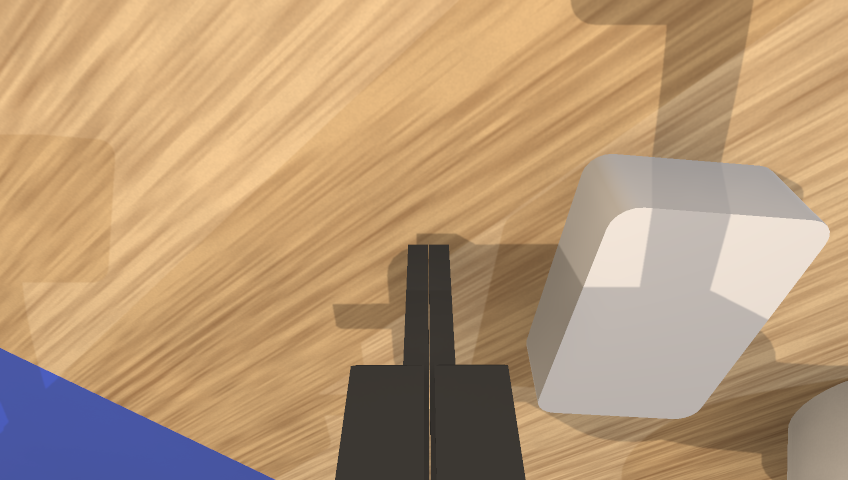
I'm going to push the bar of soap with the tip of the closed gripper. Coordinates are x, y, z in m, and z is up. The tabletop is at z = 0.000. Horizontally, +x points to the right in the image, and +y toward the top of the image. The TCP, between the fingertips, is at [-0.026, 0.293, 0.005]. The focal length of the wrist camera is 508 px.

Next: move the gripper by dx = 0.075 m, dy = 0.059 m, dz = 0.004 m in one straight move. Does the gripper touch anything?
Yes
